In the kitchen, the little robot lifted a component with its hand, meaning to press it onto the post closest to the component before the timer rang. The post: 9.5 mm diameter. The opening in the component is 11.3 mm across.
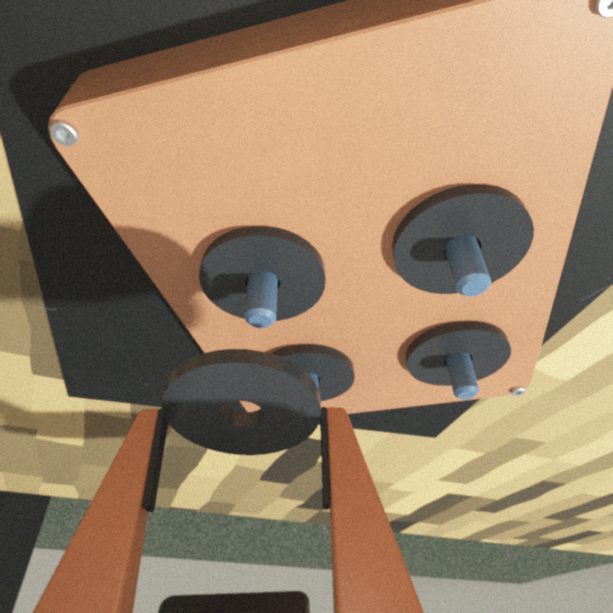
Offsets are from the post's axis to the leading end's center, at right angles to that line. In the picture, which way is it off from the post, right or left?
left
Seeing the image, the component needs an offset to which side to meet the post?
The right
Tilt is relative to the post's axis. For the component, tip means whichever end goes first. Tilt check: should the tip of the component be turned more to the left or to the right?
left
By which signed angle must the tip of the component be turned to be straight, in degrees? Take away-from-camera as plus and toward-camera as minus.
-8°
